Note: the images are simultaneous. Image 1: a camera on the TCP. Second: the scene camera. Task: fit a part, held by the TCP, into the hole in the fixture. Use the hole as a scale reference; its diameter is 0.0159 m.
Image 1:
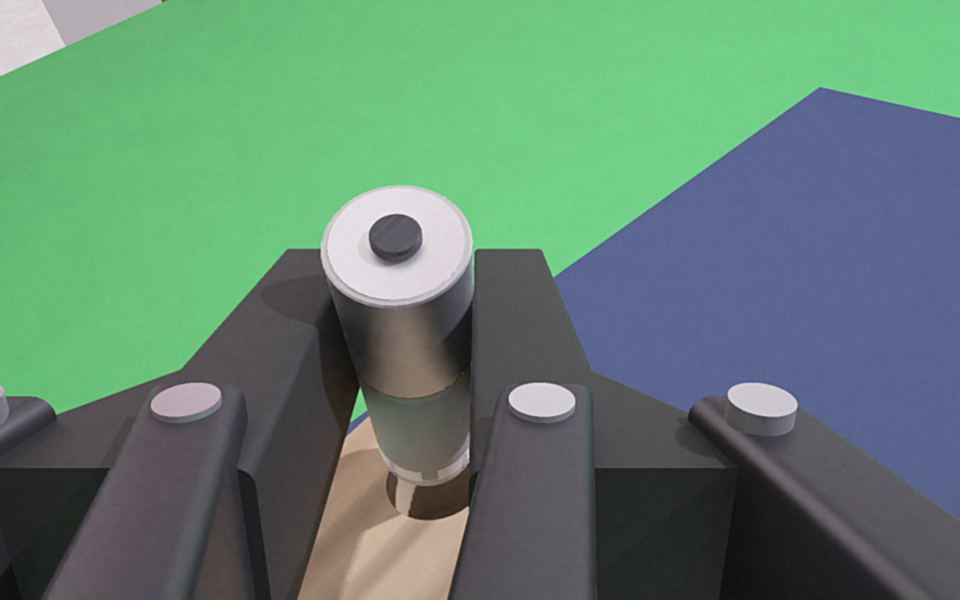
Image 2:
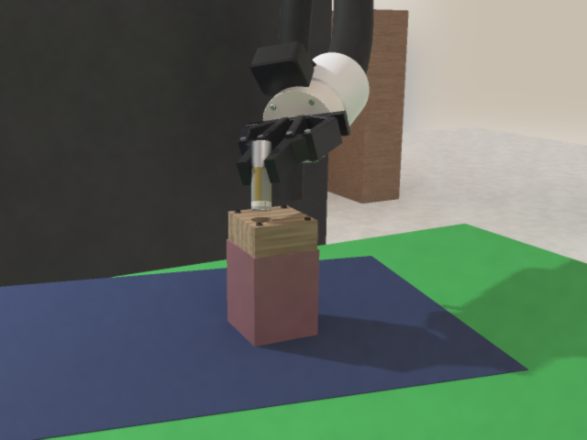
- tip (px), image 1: (427, 439)
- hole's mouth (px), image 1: (436, 476)
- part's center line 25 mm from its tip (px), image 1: (415, 362)
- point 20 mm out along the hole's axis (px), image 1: (406, 384)
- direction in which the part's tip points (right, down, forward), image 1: [0.00, 0.53, 0.85]
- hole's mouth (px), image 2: (262, 219)
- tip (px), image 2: (261, 210)
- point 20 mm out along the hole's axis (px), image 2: (262, 192)
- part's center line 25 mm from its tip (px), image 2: (261, 176)
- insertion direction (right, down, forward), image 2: [-0.01, 0.97, 0.26]
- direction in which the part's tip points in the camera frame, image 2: [0.00, 0.99, -0.11]
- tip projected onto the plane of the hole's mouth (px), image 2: (261, 220)
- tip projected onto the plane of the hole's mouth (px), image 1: (437, 470)
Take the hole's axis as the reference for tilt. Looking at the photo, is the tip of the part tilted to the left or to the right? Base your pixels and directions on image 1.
To the left.
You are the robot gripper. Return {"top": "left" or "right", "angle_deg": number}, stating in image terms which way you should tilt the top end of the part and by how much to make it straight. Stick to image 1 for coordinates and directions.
{"top": "left", "angle_deg": 3}
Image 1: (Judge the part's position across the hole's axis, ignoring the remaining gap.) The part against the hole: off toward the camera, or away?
away
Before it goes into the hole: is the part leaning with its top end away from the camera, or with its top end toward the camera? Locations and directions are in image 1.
toward
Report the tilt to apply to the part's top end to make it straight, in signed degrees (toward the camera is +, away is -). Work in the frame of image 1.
-21°
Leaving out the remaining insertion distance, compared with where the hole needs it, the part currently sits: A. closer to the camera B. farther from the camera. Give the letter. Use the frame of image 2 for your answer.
A
